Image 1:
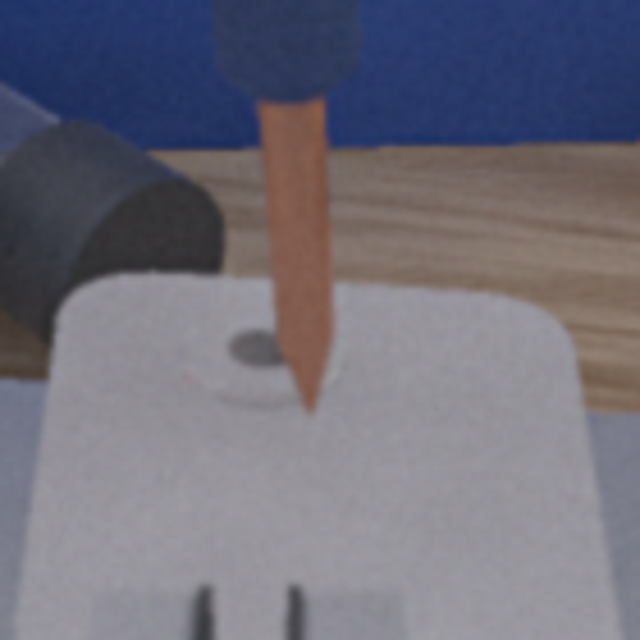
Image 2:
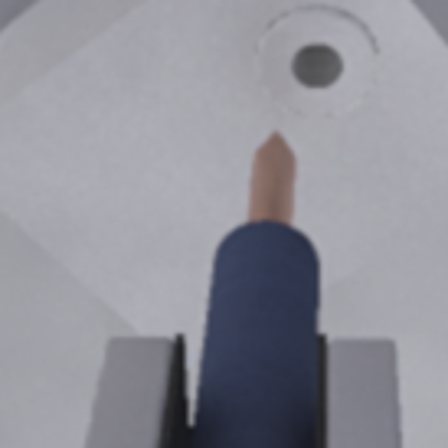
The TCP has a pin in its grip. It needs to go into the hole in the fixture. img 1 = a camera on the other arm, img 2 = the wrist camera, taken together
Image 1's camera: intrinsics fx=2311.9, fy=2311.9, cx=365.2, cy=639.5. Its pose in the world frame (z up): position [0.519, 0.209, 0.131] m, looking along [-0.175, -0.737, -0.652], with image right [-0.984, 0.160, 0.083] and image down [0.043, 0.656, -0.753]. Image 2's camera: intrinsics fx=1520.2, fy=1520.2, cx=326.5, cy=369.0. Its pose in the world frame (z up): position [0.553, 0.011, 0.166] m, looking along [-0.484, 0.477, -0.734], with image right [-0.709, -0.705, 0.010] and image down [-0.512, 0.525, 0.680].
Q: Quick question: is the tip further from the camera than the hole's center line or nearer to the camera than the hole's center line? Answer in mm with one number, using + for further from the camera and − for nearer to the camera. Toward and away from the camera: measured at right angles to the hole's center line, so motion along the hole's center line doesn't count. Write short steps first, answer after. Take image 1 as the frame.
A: Image 1: tip at [310, 412], hole at [261, 349]
Image 2: tip at [276, 132], hole at [317, 66]
Let g be the gap along the axis, d the offset away from image 1's camera, and s the offset to the right in image 1
s ≈ 3.9 mm
In image 1 it looks -4.2 mm out along the axis: 0.83 g + 0.56 d - 0.01 s = -4.2
In image 2 it looks 6.6 mm out along the axis: 0.52 g - 0.49 d + 0.7 s = 6.6
Solving: g = 0.2 mm, d = -7.7 mm
Answer: -7.7
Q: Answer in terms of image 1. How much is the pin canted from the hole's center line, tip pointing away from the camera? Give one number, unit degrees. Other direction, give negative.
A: -4
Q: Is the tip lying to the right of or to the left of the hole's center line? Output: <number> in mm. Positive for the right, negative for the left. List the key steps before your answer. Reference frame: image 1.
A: Tip at [310, 412], hole at [261, 349]
Gap along the axis ≈ 0.2 mm
Pushed straight in, it lands at [310, 414]
Its miss has a component of 52.9 px to the right
Scale that way ≈ 13.73 px/mm
Offset = 52.9 / 13.73 = 3.9 mm
Answer: 3.9
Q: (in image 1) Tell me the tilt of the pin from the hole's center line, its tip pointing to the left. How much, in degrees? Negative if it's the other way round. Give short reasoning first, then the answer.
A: Tip at [310, 412]
20 mm back along its center line: [294, 153]
If it were straight, that would be at [330, 164]
The difference has a component of 37.1 px to the left
At about 15.12 px/mm, that's 37.1 / 15.12 = 2.5 mm
Its rear end leans asin(2.5 / 20) = 7° that way, so its tip points to the right
Answer: -7
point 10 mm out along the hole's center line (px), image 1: [269, 232]
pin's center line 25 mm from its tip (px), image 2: [267, 257]
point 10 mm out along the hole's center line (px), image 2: [317, 123]
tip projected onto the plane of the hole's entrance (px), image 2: [276, 131]
